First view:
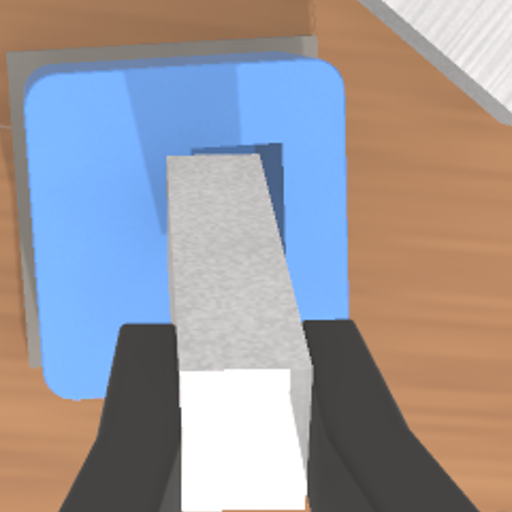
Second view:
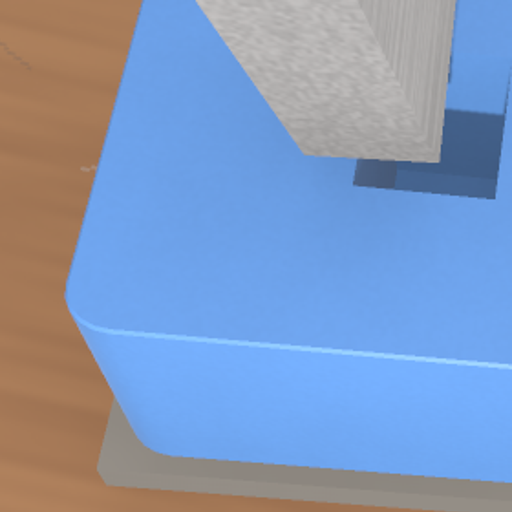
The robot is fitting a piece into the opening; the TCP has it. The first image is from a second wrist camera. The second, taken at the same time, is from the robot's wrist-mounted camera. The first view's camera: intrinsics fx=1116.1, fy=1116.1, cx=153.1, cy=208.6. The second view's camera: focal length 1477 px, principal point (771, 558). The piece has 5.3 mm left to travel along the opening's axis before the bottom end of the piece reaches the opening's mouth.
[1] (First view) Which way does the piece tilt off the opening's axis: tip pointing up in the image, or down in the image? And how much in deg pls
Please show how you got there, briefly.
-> Tip at (212, 210)
50 mm back along its center line: (239, 405)
If it were straight, that would be at (290, 294)
The difference has a component of 114.3 px down in the image
At about 8.66 px/mm, that's 114.3 / 8.66 = 13.2 mm
Its back end leans asin(13.2 / 50) = 15° that way, so its tip points up in the image
So: up, 15 degrees

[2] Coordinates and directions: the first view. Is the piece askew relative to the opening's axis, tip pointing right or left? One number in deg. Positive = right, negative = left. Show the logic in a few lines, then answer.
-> Tip at (212, 210)
50 mm back along its center line: (239, 405)
If it were straight, that would be at (290, 294)
The difference has a component of 44.9 px left
At about 8.86 px/mm, that's 44.9 / 8.86 = 5.1 mm
Its back end leans asin(5.1 / 50) = 6° that way, so its tip points right
So: 6

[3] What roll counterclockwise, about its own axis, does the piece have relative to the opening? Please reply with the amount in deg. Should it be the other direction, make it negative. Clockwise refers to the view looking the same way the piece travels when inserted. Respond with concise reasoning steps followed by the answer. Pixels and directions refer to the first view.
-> Across its tip, its midline runs from (167, 211) to (257, 209)
Matched to the opening, that would run from (167, 212) to (257, 209)
So it's rolled about 1° clockwise
So: -1

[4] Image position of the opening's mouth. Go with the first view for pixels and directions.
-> (239, 206)

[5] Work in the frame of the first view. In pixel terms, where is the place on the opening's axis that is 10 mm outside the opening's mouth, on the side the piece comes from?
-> (251, 218)

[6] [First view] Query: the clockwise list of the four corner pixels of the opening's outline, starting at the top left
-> (190, 148), (282, 142), (285, 262), (196, 268)

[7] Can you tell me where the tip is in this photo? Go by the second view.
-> (381, 75)

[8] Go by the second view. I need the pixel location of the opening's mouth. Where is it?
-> (435, 119)

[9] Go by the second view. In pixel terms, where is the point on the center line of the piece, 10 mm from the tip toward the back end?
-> (354, 24)

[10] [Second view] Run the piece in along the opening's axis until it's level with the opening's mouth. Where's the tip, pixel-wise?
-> (386, 110)

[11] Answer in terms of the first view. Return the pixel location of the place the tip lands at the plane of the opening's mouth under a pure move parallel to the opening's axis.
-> (206, 204)
